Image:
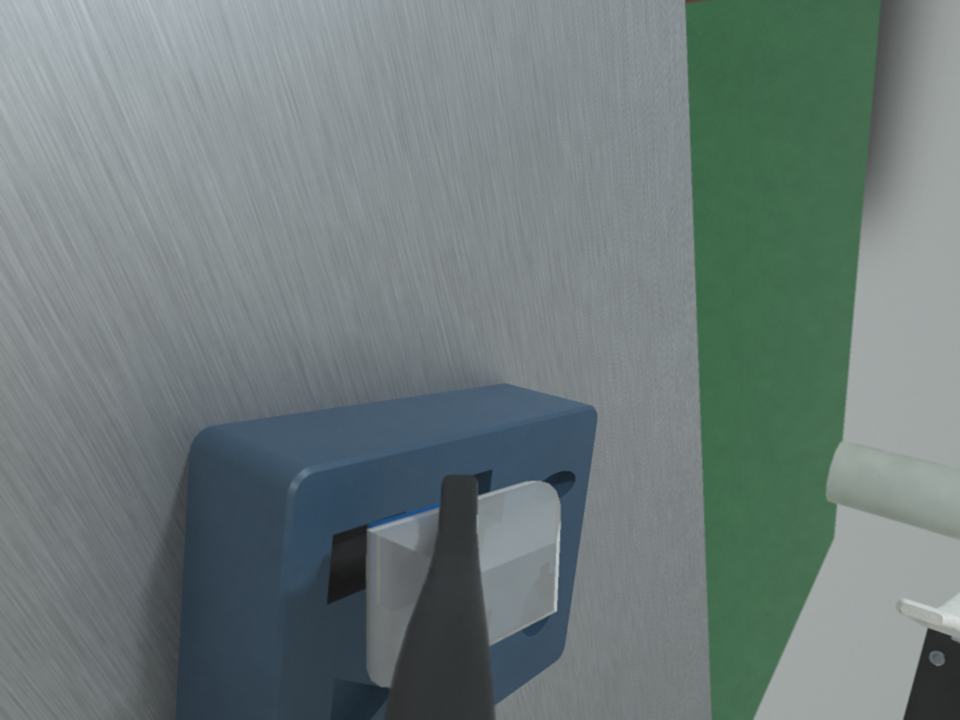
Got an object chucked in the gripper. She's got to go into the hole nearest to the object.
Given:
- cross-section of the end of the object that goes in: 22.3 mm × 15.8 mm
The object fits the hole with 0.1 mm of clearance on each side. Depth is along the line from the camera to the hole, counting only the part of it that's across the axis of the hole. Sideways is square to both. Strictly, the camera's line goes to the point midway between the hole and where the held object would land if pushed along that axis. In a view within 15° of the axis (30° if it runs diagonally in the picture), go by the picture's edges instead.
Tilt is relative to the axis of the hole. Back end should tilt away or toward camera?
away

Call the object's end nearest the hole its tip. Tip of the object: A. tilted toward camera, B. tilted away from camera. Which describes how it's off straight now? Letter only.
B

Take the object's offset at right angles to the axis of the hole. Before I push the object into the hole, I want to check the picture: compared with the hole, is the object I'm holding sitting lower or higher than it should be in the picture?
higher

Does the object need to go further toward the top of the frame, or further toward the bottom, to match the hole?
Further toward the bottom

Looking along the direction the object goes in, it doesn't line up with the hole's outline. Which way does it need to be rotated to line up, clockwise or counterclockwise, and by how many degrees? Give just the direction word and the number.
clockwise 2

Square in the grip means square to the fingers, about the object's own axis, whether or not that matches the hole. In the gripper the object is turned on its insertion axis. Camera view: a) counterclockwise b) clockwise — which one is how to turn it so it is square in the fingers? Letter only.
a

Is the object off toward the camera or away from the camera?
toward the camera

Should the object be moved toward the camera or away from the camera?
away from the camera
